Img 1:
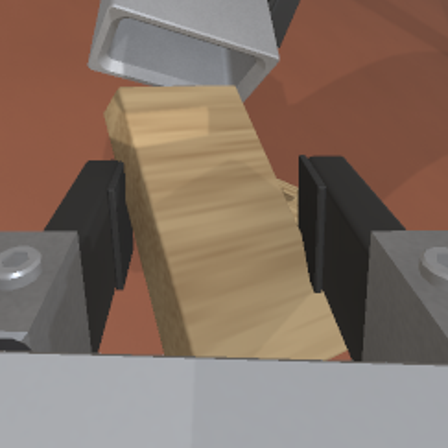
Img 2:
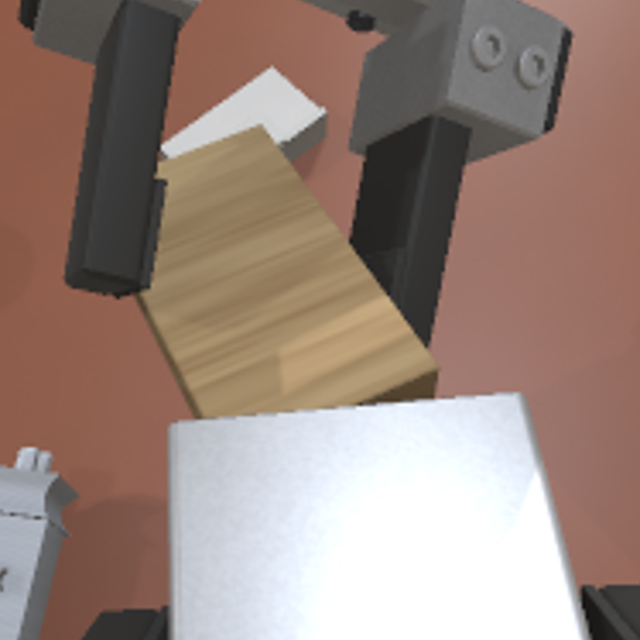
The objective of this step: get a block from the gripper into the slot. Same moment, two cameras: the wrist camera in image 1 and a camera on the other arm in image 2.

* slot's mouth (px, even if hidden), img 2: (343, 450)
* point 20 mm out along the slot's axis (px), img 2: (326, 321)
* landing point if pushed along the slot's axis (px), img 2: (341, 474)
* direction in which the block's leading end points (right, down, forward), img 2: [0.43, 0.77, -0.47]
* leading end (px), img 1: (171, 98)
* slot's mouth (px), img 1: (181, 64)

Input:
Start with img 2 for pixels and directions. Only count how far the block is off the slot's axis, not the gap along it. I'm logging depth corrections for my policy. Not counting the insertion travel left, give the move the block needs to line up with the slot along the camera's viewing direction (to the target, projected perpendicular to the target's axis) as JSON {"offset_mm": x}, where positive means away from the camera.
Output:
{"offset_mm": -6}

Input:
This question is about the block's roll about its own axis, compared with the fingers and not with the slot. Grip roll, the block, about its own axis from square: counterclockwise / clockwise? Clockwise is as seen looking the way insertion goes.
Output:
clockwise
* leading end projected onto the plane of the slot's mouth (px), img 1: (171, 80)

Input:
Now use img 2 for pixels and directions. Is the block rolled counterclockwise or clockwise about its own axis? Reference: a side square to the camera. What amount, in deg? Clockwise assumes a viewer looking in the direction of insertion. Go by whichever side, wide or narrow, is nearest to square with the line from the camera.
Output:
15° counterclockwise

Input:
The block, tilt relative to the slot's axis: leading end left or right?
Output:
right

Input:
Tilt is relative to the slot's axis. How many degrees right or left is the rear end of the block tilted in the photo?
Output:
21° left.

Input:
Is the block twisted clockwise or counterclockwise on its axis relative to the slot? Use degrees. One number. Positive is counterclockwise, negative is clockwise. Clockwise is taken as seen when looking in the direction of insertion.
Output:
-2

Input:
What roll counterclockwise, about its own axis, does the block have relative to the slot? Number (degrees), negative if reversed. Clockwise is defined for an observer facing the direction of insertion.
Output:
-2
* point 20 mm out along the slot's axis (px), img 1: (181, 135)
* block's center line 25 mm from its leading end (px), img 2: (259, 310)

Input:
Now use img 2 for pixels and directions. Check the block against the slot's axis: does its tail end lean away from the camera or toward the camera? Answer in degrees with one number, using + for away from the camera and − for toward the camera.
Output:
1
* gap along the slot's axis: 6 mm
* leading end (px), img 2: (336, 436)
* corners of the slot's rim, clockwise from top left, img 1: (121, 21), (260, 64), (231, 99), (104, 63)

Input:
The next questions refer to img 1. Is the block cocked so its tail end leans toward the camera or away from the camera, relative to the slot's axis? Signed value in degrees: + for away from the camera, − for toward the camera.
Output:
11
